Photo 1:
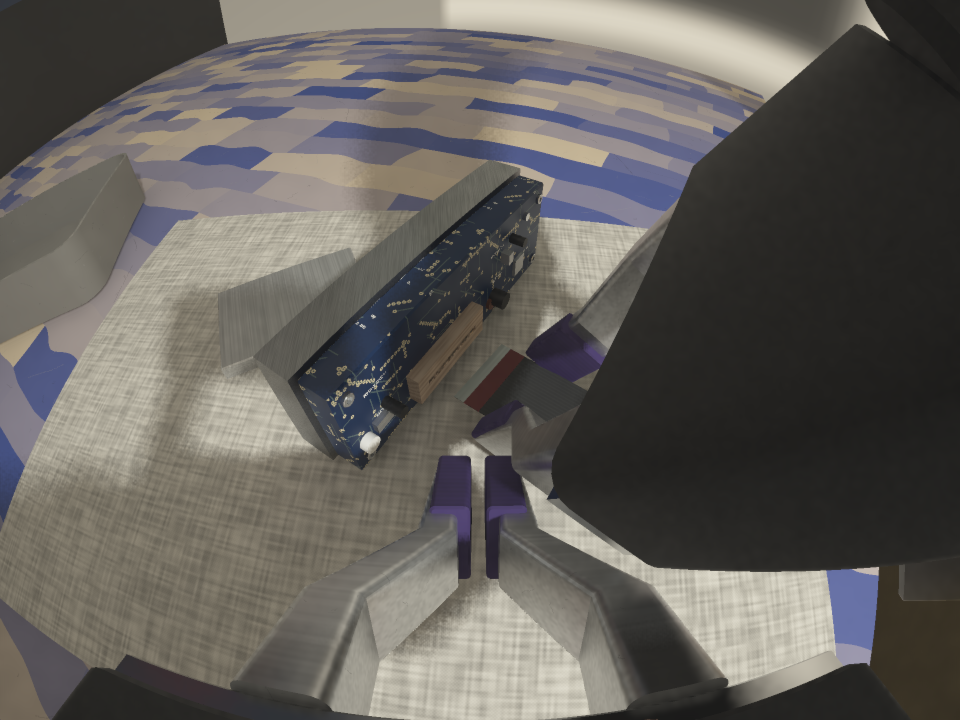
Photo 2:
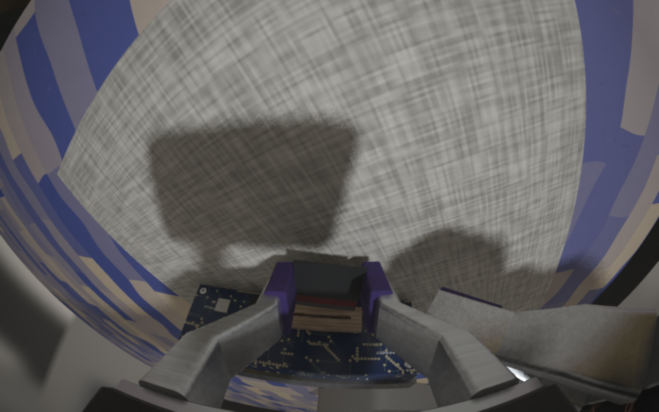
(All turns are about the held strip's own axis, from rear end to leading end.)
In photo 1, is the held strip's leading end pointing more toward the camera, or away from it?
away
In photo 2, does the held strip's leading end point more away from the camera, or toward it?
away
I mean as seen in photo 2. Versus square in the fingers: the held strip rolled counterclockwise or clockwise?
clockwise
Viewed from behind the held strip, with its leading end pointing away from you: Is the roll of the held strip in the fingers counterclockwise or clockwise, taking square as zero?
clockwise
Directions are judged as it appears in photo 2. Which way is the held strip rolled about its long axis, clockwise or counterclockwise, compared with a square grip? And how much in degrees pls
clockwise, 5°
